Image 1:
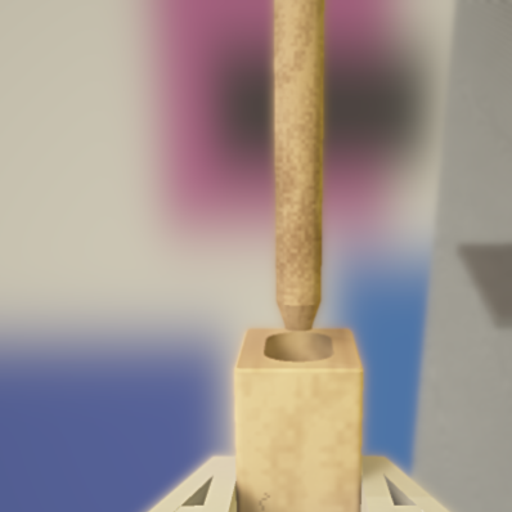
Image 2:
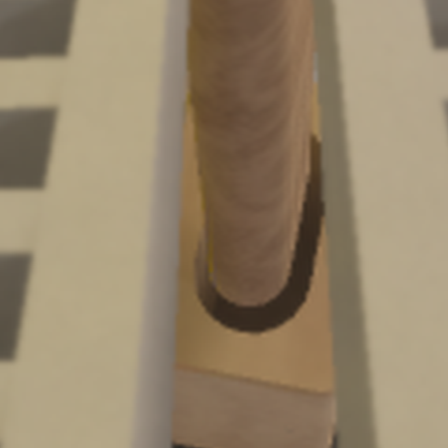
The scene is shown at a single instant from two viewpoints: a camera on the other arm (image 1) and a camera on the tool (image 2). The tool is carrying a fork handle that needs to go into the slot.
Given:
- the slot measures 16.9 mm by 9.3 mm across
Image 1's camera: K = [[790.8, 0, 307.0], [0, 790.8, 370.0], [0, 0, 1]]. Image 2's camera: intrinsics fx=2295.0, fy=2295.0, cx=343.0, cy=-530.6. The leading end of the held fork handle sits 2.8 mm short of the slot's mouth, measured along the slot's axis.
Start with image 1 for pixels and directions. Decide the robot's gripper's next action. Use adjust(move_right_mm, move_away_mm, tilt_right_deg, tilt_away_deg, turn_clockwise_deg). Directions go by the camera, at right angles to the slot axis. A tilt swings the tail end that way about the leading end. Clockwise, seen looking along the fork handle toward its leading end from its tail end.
adjust(0.0, -1.0, 0, 0, 0)
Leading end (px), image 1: (298, 324)
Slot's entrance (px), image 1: (298, 345)
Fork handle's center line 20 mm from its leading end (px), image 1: (298, 174)
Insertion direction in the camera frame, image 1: [0.00, 0.96, 0.27]
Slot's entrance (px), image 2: (262, 222)
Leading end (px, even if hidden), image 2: (260, 226)
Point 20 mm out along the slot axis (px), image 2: (261, 153)
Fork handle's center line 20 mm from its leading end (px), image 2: (258, 155)
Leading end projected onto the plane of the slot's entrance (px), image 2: (260, 235)
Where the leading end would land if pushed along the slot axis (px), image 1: (298, 344)
